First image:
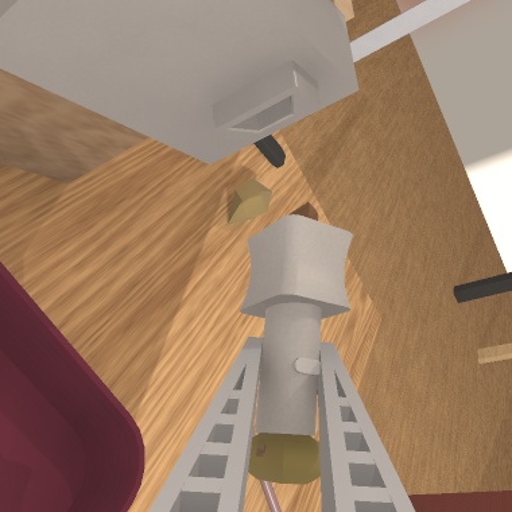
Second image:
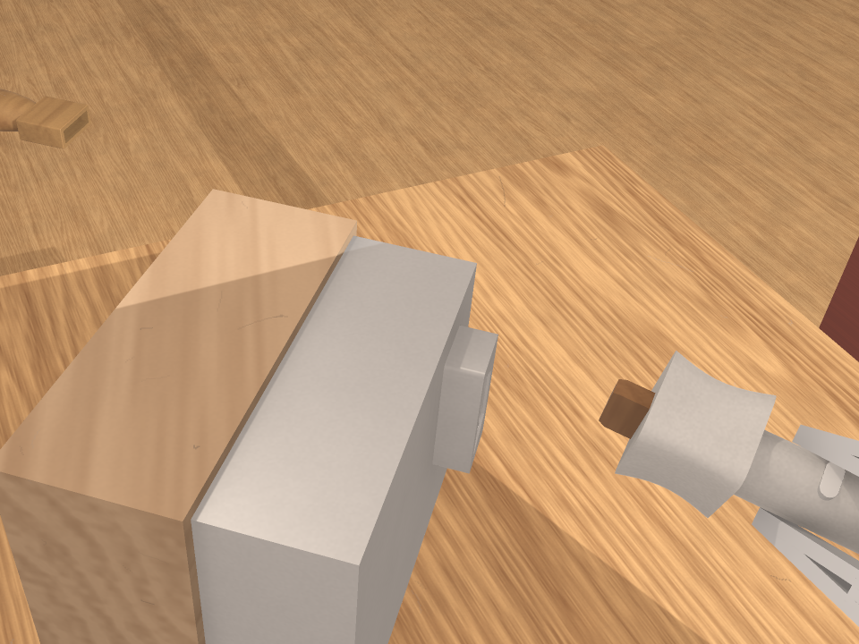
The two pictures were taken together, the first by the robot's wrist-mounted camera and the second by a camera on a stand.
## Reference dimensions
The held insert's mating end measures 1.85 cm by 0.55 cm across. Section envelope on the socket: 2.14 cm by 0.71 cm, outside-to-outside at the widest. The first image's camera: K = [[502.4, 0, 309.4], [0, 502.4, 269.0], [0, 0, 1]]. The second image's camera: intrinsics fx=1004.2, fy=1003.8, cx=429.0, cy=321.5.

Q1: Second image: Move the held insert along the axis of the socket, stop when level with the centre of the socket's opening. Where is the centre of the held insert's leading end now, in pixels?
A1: (495, 370)

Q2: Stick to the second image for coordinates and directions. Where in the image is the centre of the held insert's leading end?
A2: (609, 397)

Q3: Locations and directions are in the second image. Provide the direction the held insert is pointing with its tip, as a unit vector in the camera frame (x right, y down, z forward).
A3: [-0.89, -0.42, 0.18]

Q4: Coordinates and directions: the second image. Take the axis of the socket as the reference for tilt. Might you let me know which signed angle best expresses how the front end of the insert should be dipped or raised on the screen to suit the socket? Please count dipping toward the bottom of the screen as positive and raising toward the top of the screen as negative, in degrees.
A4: +12°

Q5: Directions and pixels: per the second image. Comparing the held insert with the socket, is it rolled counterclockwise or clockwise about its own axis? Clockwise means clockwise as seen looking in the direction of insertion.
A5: Counterclockwise

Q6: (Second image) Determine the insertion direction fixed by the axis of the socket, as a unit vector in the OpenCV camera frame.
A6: [-0.96, -0.22, 0.15]

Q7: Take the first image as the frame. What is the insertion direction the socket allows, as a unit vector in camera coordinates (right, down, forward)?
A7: [-0.14, -0.95, 0.27]

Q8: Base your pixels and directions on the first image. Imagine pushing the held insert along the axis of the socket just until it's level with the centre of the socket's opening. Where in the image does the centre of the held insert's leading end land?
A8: (289, 138)

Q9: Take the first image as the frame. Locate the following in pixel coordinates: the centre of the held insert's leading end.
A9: (300, 213)

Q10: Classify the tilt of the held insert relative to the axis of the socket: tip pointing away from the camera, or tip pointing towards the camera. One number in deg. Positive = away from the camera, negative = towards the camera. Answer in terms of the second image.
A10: 1

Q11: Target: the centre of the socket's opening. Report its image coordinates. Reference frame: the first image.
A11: (267, 118)

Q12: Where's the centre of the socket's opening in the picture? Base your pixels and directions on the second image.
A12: (483, 405)

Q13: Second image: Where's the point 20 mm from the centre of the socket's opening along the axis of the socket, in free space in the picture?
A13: (580, 429)

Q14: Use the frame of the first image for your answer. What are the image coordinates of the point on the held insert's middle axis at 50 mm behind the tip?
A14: (287, 389)

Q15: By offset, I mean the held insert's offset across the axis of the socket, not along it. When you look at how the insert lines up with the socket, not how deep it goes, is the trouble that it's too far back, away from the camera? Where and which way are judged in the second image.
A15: Yes

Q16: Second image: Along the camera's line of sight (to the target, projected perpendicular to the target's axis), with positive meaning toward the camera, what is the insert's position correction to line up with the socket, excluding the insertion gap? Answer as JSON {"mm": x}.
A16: {"mm": 10.9}

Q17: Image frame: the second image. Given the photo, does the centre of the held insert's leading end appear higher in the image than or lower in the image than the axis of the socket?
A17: Higher

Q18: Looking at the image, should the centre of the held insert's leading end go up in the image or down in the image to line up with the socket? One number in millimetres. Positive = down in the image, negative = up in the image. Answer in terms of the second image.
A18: 7.7

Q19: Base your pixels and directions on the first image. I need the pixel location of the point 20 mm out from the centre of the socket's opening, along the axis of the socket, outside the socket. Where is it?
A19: (276, 183)
